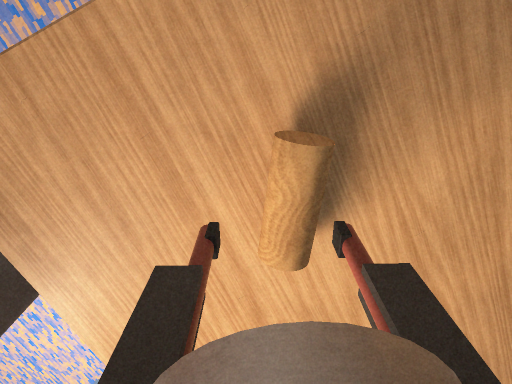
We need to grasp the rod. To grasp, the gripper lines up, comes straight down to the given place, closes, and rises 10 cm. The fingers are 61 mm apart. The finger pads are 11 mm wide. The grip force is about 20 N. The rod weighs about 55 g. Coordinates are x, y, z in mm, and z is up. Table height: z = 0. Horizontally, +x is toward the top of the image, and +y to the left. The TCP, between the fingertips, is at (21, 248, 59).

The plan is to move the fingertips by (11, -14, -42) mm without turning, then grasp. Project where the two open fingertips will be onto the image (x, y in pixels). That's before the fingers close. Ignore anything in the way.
(247, 184) and (340, 183)

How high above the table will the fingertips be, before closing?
17 mm

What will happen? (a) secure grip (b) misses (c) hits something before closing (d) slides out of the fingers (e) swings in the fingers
a

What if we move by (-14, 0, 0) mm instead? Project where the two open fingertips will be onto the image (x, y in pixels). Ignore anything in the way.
(221, 254) and (330, 253)

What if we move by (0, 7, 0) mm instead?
(207, 233) and (320, 232)

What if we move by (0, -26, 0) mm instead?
(268, 233) and (381, 232)
